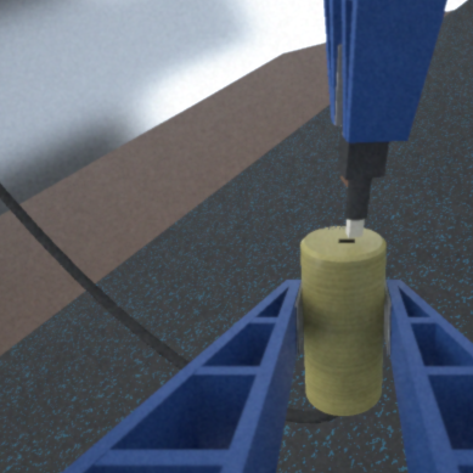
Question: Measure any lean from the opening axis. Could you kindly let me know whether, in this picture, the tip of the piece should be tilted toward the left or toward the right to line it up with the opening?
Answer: The tip should be tilted toward the right.
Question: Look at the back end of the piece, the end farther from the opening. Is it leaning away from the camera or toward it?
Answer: Toward it
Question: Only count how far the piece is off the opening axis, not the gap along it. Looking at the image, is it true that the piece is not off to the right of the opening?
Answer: No
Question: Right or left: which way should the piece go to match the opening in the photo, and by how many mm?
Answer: Left, 1.9 mm
